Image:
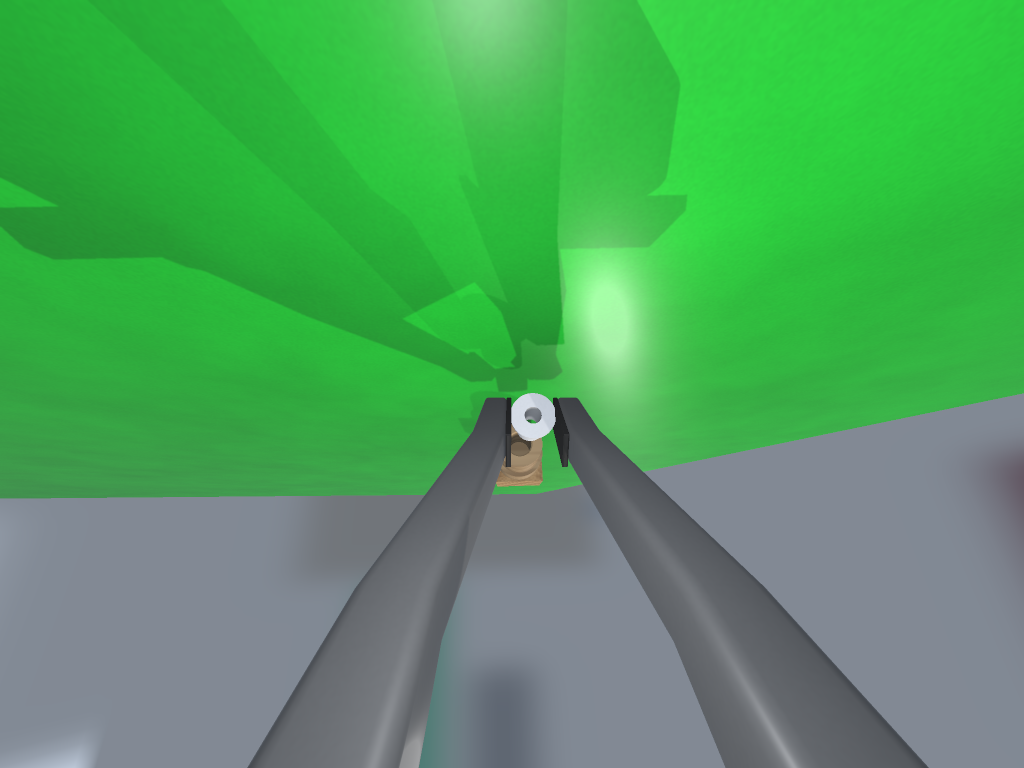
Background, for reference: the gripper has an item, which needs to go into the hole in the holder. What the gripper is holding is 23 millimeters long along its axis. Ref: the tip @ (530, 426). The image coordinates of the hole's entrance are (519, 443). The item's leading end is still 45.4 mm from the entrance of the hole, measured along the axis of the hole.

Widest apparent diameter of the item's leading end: 29 px
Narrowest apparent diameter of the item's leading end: 28 px

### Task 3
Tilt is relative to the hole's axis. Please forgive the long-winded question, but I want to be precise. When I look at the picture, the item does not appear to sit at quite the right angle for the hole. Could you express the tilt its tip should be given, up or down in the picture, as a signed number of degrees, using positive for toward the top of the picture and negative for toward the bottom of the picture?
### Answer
-5°
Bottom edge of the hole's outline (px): (519, 455)

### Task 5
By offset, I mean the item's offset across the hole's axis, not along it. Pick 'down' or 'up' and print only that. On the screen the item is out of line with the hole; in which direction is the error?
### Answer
down
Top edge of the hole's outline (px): (519, 432)
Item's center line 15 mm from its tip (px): (532, 419)
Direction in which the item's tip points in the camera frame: [0.00, 0.28, 0.96]
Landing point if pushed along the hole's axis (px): (526, 448)
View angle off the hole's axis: 12°
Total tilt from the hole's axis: 5°
